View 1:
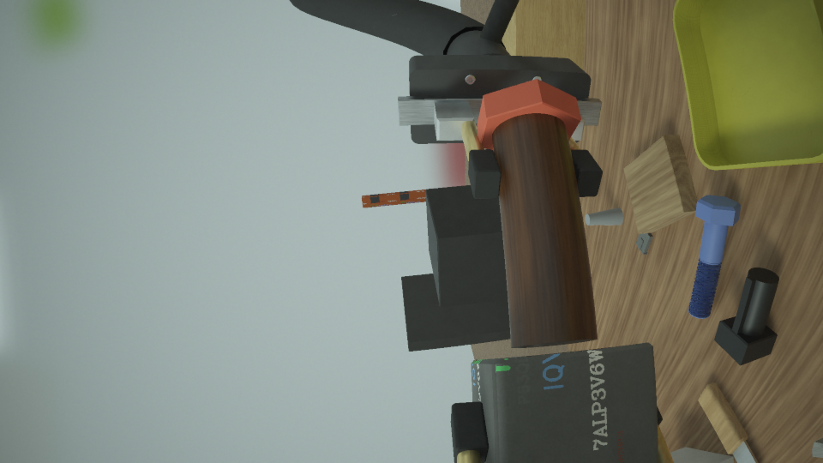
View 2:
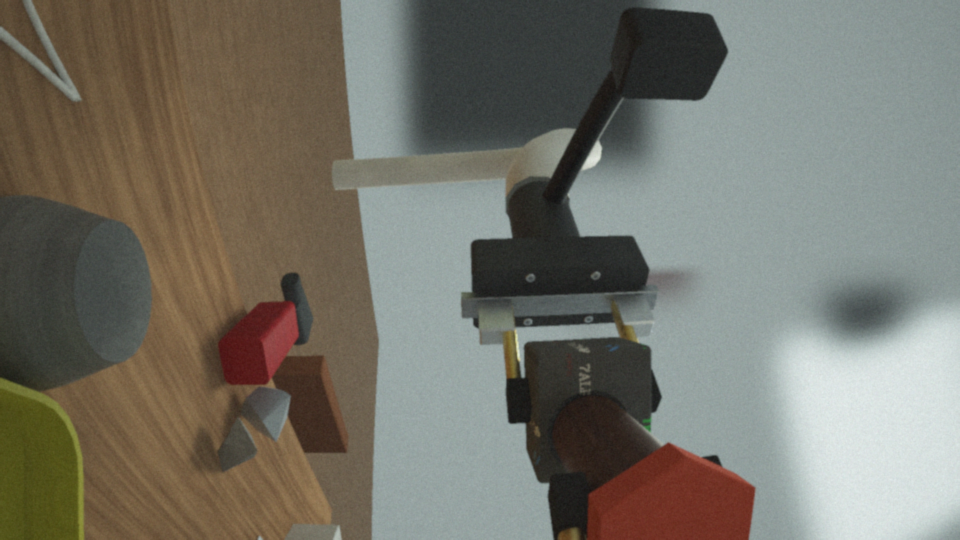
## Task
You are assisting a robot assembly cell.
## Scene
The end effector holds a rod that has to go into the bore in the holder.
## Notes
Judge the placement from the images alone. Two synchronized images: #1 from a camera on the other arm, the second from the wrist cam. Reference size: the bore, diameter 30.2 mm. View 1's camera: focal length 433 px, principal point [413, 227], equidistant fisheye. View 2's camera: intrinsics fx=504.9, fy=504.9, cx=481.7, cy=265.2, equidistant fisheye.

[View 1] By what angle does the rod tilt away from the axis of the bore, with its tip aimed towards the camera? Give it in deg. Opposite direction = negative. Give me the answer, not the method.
1
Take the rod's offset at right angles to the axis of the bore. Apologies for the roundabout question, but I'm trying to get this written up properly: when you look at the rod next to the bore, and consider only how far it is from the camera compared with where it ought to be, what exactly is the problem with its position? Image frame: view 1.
It's too close to the camera
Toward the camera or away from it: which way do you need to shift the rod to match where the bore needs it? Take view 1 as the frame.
Away
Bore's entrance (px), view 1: [552, 353]
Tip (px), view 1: [554, 344]
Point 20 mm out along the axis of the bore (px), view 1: [548, 296]
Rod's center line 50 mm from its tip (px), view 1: [540, 206]
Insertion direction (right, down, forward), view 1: [0.03, 0.95, -0.30]
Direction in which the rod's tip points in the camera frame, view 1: [0.03, 0.95, -0.32]
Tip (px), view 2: [590, 432]
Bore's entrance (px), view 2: [589, 432]
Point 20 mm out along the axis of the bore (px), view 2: [602, 446]
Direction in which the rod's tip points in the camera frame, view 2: [-0.02, 0.03, 1.00]
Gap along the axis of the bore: 3 mm
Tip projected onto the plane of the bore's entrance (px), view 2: [588, 430]
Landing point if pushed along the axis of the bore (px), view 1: [555, 353]
